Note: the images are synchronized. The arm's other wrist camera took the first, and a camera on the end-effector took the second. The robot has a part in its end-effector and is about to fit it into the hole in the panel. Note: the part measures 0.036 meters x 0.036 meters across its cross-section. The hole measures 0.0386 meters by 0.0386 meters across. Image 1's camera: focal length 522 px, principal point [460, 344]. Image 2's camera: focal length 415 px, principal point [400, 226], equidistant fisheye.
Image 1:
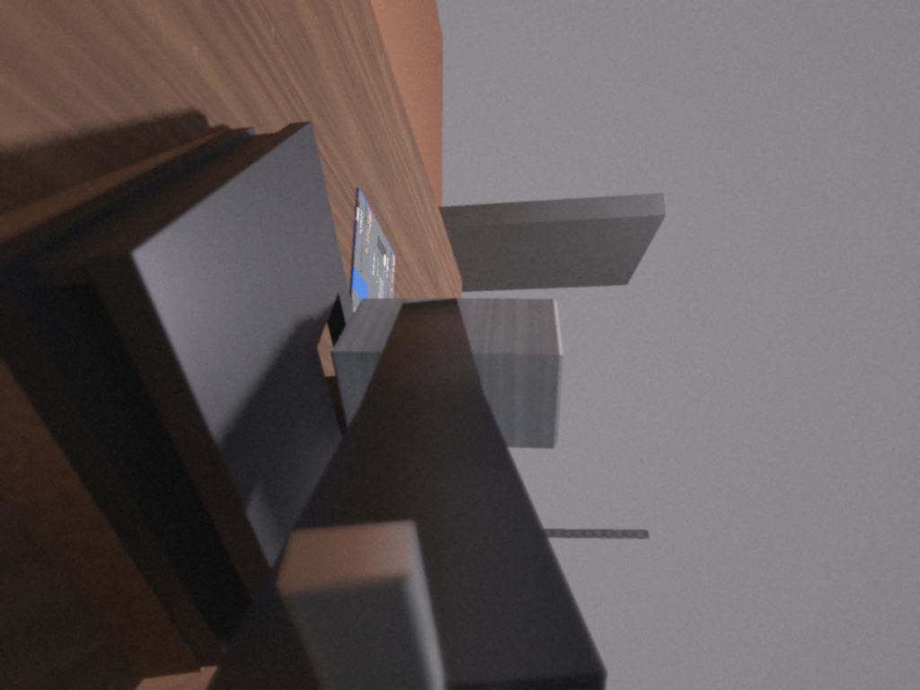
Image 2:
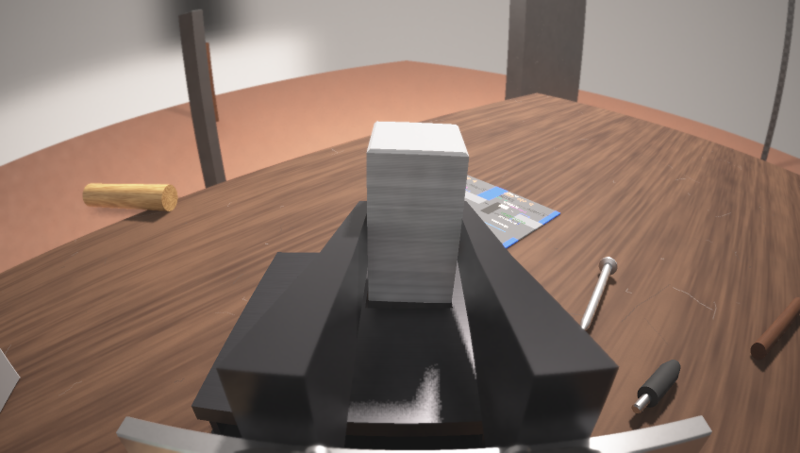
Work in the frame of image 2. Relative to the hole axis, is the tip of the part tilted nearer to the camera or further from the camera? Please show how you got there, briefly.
If it were straight, the part would be seen about 60° from end-on
It's seen about 52° from end-on
Its rear end leans 60 - 52 = 8° nearer to the camera, so its tip points further from the camera
Answer: Further
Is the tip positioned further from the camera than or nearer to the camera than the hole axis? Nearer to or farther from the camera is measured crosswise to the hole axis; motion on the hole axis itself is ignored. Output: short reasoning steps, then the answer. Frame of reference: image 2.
Image 2: tip at [410, 278], hole at [408, 285]
Image 1: tip at [354, 367], hole at [340, 364]
Let g be the gap along the axis, d the offset away from image 2's camera, and s the offset to the right in image 2
s ≈ 0.6 mm
In image 2 it looks 3.3 mm out along the axis: 0.85 g + 0.52 d = 3.3
In image 1 it looks 1.3 mm across the axis (down is positive): -0.53 d + 0.85 s = 1.3
Solving: g = 4.8 mm, d = -1.5 mm
Answer: Nearer
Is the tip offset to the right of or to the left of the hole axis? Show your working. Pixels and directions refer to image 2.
Tip at [410, 278], hole at [408, 285]
Gap along the axis ≈ 4.7 mm
Pushed straight in, it lands at [410, 287]
Its miss has a component of 1.4 px to the right
Scale that way ≈ 2.1 px/mm
Offset = 1.4 / 2.1 = 0.7 mm
Answer: Right
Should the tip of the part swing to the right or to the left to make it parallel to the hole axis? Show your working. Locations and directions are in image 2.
Tip at [410, 278]
50 mm back along its center line: [415, 181]
If it were straight, that would be at [410, 175]
The difference has a component of 4.7 px to the right
At about 2.42 px/mm, that's 4.7 / 2.42 = 1.9 mm
Its rear end leans asin(1.9 / 50) = 2° that way, so its tip points to the left
Answer: Right
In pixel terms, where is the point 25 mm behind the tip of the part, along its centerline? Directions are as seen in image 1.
[424, 368]
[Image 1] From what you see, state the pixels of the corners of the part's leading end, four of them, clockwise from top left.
[359, 302], [372, 379], [348, 436], [330, 352]
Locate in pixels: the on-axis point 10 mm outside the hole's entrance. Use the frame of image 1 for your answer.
[369, 362]
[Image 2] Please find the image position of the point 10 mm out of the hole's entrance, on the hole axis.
[408, 267]
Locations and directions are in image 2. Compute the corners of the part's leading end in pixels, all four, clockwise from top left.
[376, 256], [443, 259], [448, 303], [371, 300]
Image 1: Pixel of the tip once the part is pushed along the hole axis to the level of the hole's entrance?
[340, 368]
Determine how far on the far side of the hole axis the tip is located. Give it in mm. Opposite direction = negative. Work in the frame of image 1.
-0.9
